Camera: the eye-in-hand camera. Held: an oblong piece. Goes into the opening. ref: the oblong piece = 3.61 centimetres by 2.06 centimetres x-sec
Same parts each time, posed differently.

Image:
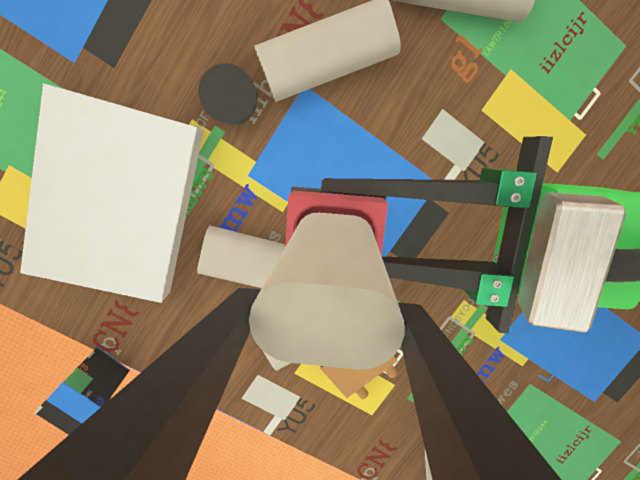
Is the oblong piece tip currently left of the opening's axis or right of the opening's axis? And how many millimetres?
0.0 mm
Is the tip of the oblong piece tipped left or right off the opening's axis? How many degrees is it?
0°
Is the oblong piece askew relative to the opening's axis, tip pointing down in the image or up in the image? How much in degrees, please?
0°
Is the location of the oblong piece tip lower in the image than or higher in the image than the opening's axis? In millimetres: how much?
0.0 mm

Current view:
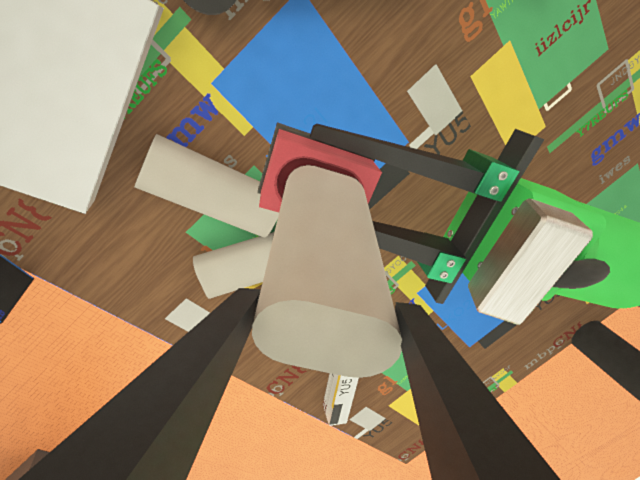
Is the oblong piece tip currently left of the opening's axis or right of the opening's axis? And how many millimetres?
right, 2.2 mm
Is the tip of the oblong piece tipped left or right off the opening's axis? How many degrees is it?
right, 6°
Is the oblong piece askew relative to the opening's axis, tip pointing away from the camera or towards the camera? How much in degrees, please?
0°
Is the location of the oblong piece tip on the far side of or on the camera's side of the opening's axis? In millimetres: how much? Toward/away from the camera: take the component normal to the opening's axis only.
far side, 1.3 mm

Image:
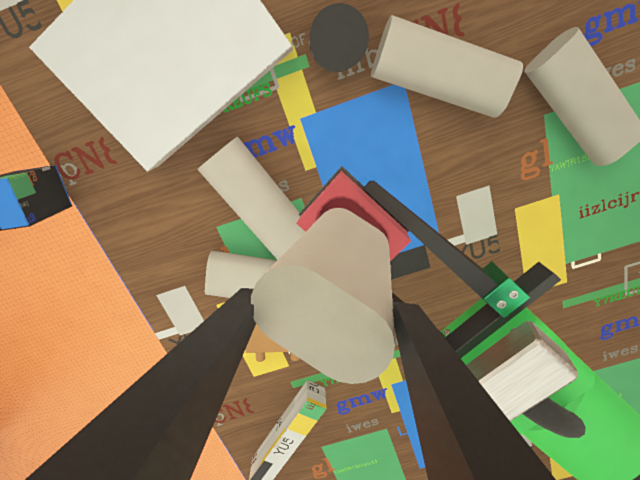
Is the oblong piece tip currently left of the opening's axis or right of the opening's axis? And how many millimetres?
0.0 mm
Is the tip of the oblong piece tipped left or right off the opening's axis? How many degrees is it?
right, 4°
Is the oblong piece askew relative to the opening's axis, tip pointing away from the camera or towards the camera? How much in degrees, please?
away, 4°
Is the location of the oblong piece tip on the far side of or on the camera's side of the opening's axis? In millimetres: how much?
0.0 mm

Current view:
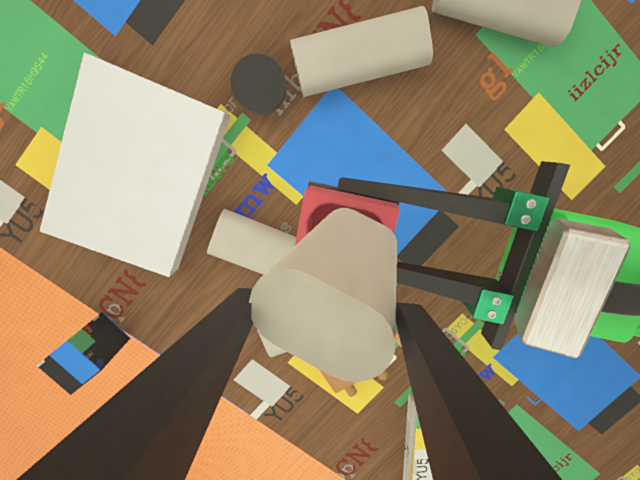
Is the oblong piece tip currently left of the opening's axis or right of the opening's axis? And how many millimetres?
right, 7.2 mm
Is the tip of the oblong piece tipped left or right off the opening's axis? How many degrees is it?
right, 6°
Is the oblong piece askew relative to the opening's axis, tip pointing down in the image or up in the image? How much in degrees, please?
0°
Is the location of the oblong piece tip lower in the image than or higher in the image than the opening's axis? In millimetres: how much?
lower, 0.1 mm

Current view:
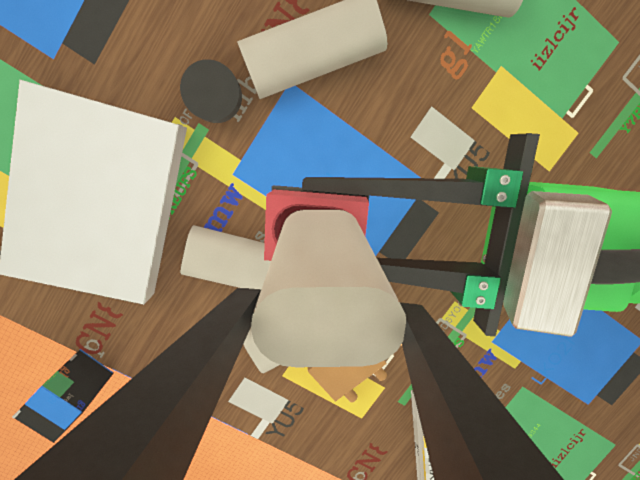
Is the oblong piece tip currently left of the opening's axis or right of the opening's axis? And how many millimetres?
right, 3.0 mm
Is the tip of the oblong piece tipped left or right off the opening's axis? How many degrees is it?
left, 5°
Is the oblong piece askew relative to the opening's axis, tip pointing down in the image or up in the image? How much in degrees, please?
up, 1°
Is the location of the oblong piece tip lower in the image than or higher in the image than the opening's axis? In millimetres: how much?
higher, 0.8 mm

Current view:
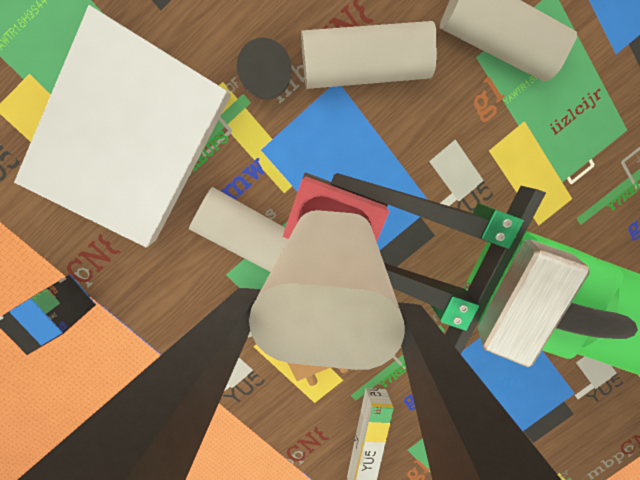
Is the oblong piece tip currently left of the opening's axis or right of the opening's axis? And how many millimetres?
0.0 mm
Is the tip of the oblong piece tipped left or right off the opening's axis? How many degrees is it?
0°
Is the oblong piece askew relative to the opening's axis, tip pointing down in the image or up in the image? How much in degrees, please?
up, 1°
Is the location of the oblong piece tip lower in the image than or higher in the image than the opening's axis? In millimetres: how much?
0.0 mm

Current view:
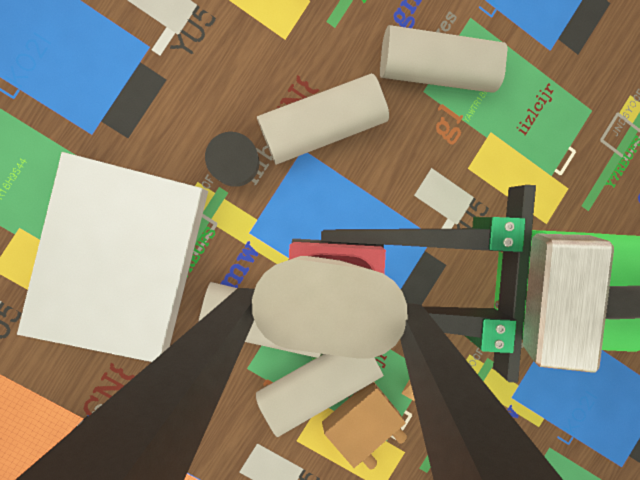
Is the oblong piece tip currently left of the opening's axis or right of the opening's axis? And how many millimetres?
left, 7.2 mm
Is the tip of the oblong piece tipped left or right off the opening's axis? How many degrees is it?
left, 4°
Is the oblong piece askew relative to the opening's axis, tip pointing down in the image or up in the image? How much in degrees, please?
down, 6°
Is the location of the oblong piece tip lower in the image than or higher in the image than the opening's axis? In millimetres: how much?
higher, 1.3 mm

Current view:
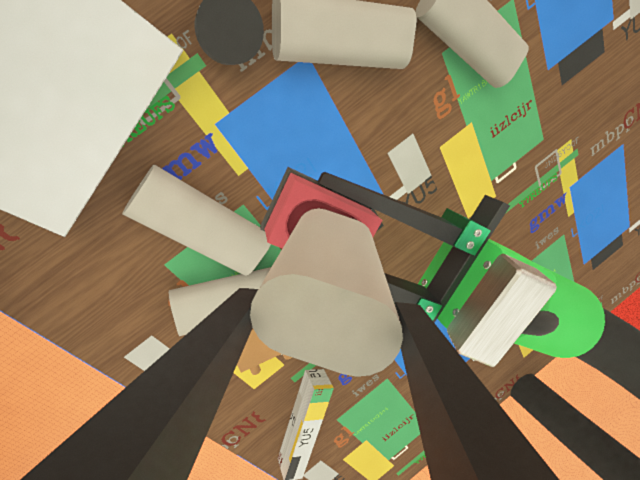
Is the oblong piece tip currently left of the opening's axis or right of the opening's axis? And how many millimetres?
right, 2.5 mm
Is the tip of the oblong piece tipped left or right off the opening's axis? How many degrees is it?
right, 15°
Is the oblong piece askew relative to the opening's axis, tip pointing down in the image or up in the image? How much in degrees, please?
down, 8°
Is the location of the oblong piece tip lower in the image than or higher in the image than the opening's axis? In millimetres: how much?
higher, 0.1 mm
